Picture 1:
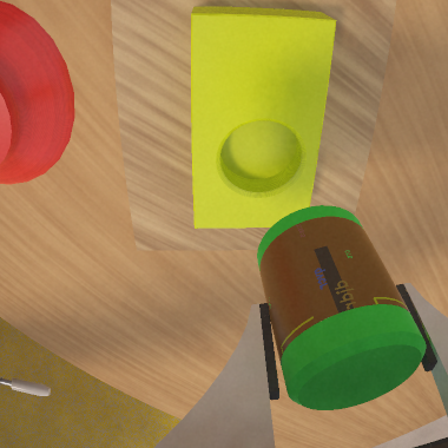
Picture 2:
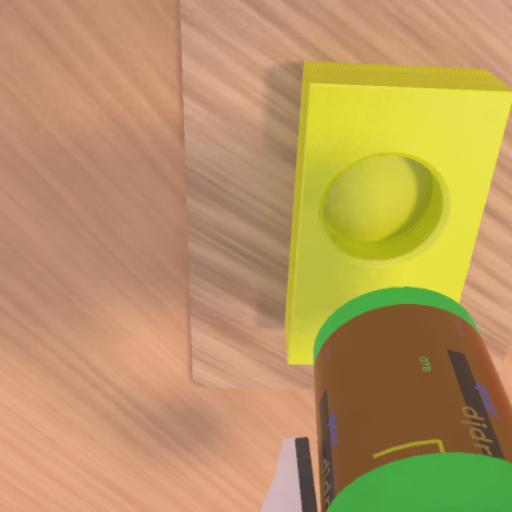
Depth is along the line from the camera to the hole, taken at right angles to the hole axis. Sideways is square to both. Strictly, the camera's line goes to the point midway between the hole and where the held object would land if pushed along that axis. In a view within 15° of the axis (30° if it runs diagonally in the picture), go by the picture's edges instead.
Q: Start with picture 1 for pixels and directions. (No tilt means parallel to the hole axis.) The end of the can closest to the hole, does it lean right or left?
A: It leans left.

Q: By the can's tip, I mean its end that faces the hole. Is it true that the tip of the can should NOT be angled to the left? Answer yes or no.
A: yes

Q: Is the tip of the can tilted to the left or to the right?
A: The tip is tilted to the left.

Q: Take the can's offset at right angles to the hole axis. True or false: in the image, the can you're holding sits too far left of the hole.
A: False

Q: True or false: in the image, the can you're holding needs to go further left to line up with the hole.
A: True
